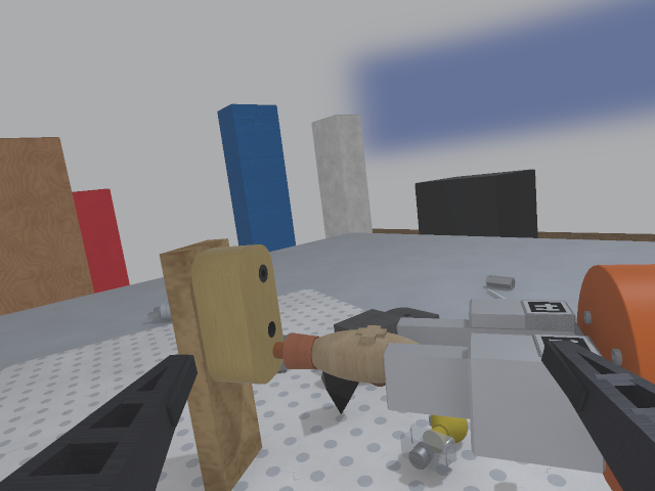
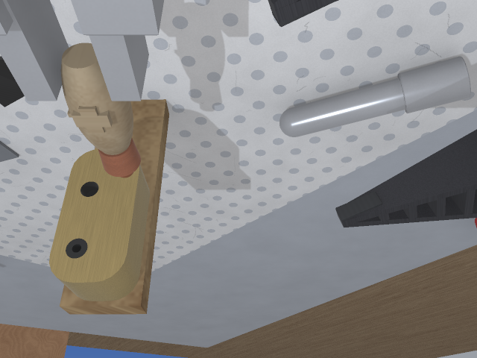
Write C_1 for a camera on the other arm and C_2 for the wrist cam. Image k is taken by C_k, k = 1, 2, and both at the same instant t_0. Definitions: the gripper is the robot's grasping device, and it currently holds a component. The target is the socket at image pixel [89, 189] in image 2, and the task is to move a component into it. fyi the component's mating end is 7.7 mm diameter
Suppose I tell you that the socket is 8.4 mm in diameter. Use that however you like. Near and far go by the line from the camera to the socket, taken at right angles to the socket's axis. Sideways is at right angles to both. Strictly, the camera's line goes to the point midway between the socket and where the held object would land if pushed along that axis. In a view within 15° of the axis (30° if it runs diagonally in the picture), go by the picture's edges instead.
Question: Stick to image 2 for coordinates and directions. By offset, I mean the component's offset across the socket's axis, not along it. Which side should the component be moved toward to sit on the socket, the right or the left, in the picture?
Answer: left
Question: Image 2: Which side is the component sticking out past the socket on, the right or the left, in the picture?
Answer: right
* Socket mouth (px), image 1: x=271, y=329
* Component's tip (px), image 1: x=276, y=349
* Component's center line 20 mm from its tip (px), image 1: x=316, y=352
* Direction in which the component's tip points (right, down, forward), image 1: [-0.94, 0.03, 0.35]
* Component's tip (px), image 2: x=125, y=171
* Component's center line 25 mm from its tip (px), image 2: x=111, y=135
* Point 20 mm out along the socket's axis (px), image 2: x=75, y=164
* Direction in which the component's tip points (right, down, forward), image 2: [0.00, 0.56, 0.83]
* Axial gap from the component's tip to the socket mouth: 12 mm
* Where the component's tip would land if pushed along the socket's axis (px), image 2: x=131, y=185
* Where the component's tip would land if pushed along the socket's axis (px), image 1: x=253, y=349
